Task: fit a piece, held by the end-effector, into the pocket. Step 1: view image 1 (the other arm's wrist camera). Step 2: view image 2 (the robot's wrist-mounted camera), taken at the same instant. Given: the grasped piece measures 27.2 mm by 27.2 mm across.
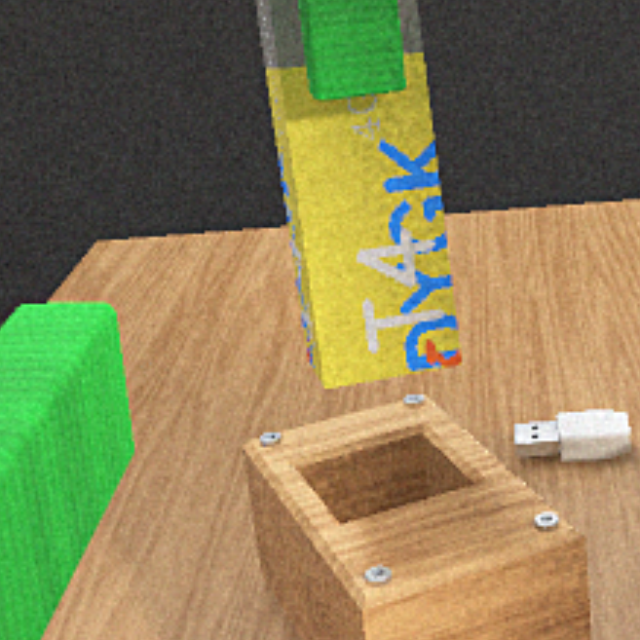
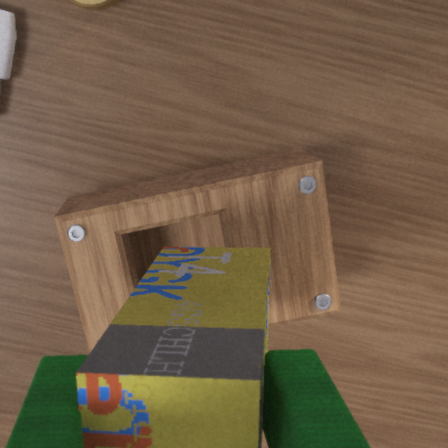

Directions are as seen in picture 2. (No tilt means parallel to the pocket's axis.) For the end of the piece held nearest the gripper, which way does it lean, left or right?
left
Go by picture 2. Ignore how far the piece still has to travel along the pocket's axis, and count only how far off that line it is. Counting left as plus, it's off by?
-8.1 mm
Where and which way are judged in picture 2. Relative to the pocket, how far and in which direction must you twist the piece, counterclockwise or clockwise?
Twist it 10.4° counterclockwise.
